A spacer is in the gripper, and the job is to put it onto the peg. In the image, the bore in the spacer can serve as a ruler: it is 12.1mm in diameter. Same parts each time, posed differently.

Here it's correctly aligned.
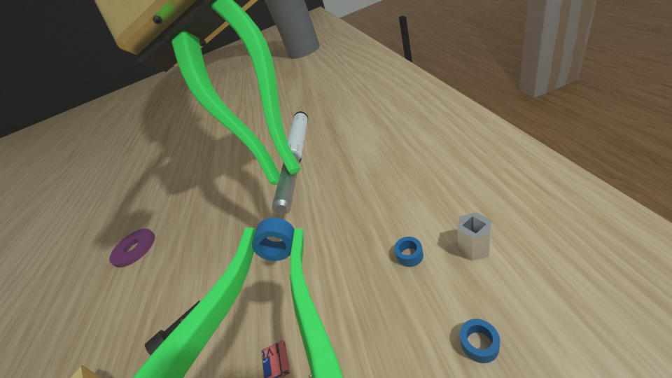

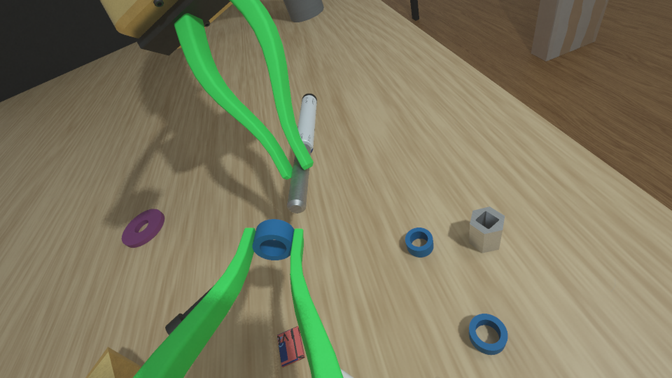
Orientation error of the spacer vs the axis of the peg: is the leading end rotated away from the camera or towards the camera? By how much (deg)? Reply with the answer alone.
0°

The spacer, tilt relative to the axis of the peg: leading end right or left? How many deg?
left, 1°

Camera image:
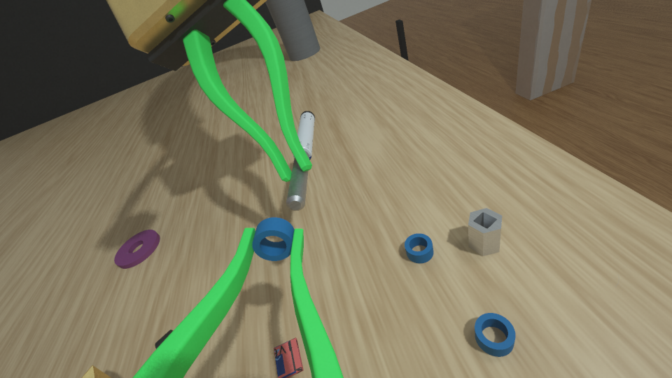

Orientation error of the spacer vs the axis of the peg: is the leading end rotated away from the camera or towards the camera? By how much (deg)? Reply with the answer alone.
away, 2°

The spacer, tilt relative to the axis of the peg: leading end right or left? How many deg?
left, 1°

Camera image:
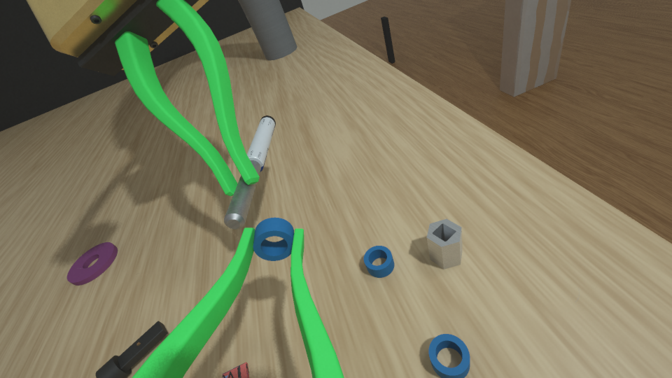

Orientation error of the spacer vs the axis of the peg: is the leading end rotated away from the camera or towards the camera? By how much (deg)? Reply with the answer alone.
away, 2°

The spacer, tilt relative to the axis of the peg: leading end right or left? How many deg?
left, 5°

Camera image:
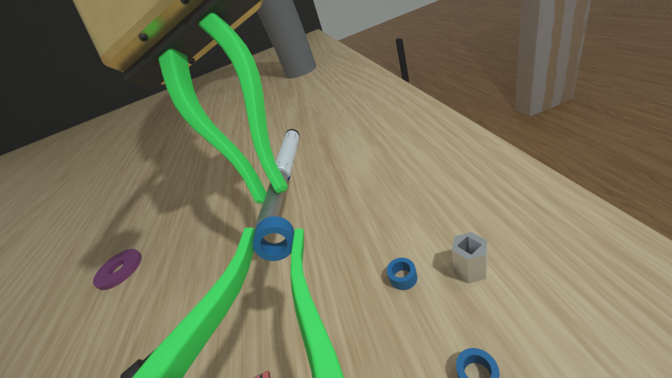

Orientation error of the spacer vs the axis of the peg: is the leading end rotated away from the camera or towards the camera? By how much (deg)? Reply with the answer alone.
away, 7°

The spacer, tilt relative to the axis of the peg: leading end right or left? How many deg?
left, 5°

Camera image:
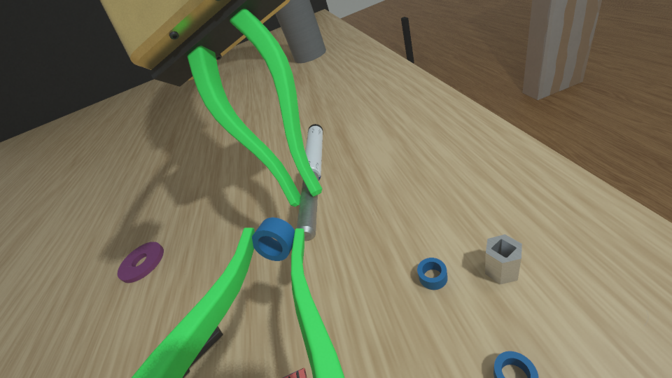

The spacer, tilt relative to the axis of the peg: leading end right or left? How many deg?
right, 16°

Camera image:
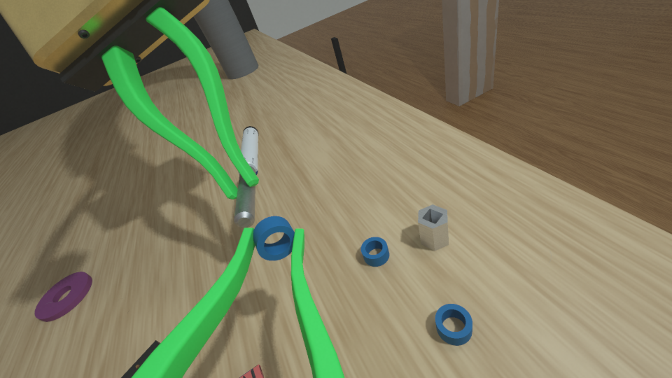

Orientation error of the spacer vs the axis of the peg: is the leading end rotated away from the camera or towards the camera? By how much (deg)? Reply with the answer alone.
away, 6°

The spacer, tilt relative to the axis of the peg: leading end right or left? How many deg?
left, 12°

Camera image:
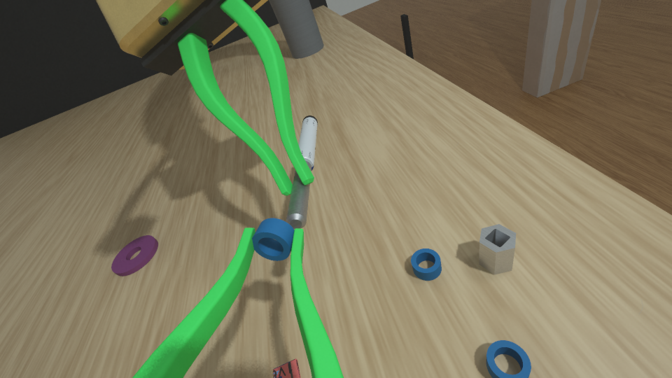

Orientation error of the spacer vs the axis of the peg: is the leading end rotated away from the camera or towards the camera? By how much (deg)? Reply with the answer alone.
towards, 5°

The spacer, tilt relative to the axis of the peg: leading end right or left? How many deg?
right, 11°
